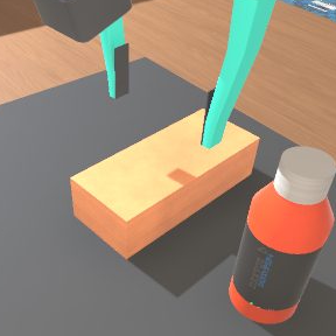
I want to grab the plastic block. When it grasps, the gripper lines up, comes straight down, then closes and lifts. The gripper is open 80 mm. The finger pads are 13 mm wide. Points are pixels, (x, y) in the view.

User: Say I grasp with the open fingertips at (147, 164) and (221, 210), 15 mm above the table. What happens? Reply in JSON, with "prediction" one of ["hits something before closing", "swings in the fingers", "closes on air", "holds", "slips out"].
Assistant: {"prediction": "hits something before closing"}
